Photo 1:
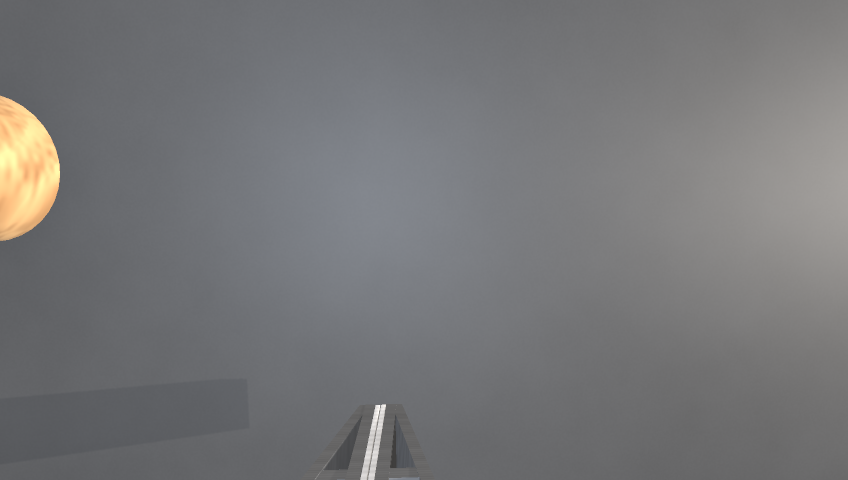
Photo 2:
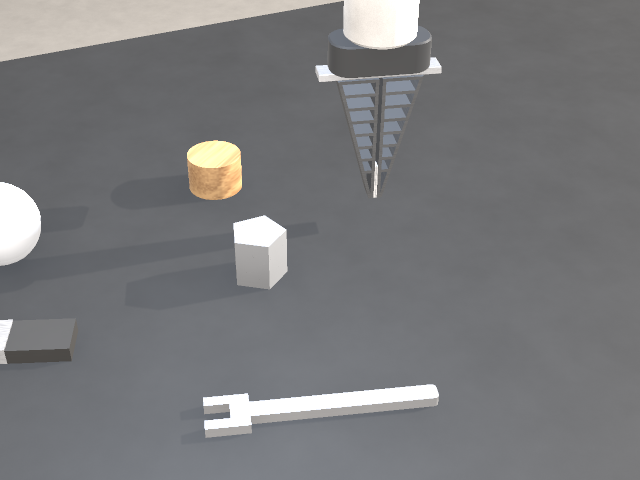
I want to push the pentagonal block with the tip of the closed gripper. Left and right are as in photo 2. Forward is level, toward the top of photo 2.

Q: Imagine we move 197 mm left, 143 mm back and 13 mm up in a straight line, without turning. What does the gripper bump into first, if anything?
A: The pentagonal block
